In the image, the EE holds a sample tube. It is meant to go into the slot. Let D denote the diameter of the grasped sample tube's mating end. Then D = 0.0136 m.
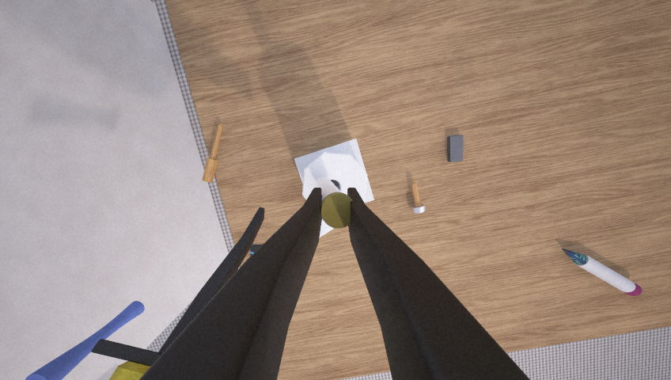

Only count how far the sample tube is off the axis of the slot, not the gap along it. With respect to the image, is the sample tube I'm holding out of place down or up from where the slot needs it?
up

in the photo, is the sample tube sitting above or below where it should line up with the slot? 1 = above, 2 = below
1

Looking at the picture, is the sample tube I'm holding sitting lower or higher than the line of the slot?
higher

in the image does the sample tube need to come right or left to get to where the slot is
right

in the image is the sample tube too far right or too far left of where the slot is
too far left

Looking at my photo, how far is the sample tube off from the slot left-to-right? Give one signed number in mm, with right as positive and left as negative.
-7 mm

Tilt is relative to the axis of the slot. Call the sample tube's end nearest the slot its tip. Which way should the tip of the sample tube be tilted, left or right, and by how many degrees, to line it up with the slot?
Right, 7 degrees

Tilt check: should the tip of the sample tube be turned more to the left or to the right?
right
